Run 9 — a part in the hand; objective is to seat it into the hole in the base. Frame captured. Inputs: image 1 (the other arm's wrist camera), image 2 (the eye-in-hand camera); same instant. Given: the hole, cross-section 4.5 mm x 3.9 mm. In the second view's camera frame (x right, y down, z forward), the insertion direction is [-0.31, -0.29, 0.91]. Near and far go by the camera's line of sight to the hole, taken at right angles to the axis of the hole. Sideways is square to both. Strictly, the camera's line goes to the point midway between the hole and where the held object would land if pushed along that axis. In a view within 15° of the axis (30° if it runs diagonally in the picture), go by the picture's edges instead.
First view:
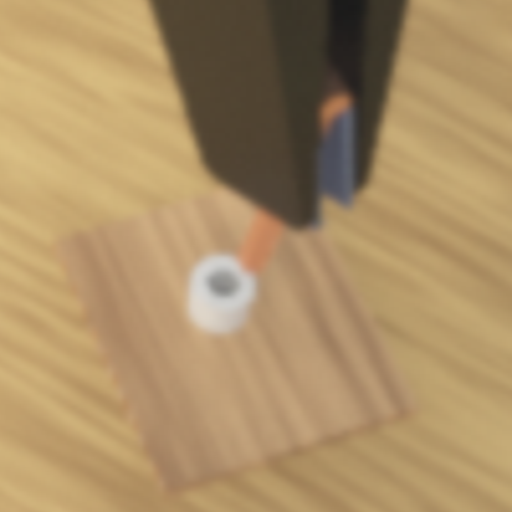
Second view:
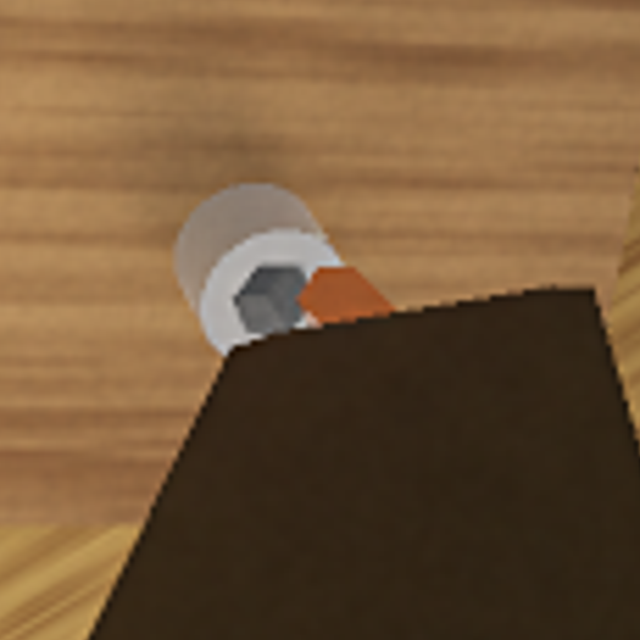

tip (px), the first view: (250,263)
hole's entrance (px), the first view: (223,282)
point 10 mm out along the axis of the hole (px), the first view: (232,238)
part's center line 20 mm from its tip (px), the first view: (294,166)
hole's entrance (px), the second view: (274,299)
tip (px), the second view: (331,297)
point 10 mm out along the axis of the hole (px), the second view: (329,395)
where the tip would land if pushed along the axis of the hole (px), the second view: (305,254)
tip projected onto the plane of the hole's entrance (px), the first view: (246,284)

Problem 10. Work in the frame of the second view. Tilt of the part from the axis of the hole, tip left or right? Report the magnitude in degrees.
5.6 degrees left

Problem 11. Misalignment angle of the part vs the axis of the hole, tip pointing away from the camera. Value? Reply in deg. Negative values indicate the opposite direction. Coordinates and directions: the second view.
+5.8

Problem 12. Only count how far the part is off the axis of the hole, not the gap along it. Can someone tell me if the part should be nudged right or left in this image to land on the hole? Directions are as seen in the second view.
It should be nudged left.

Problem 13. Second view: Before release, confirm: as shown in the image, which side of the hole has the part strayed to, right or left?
Right

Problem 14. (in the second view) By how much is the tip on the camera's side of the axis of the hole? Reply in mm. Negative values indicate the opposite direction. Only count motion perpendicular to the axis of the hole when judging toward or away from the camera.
+1

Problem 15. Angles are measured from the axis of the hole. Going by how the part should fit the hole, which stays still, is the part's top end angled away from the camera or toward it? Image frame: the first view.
The top end is angled 3.5 degrees away from the camera.

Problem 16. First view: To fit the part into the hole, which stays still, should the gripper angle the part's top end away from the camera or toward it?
Angle the top end 3.5 degrees toward the camera.
